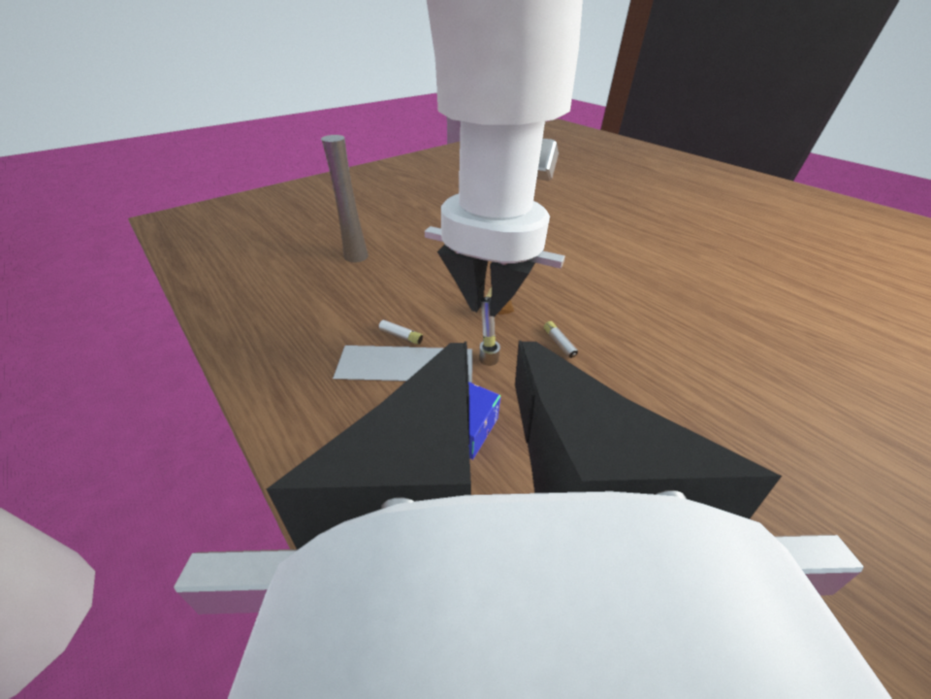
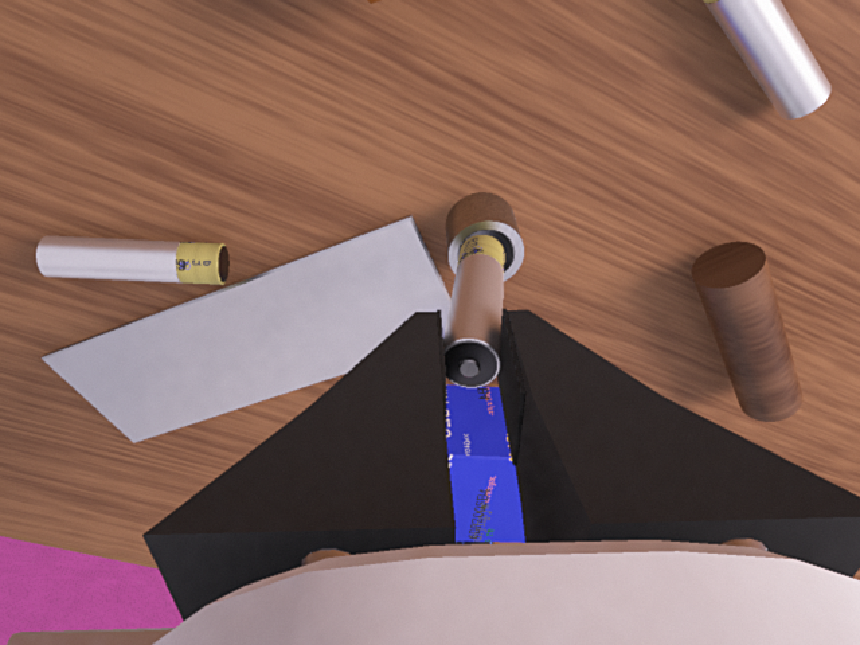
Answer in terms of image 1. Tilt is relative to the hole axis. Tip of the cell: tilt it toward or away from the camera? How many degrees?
Away, 8°
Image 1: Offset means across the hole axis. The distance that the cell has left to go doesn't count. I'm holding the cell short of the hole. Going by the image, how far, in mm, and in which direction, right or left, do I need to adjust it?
0.8 mm, right
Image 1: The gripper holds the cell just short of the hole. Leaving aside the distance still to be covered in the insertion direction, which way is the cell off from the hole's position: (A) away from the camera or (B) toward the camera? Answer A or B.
A
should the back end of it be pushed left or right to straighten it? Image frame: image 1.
right
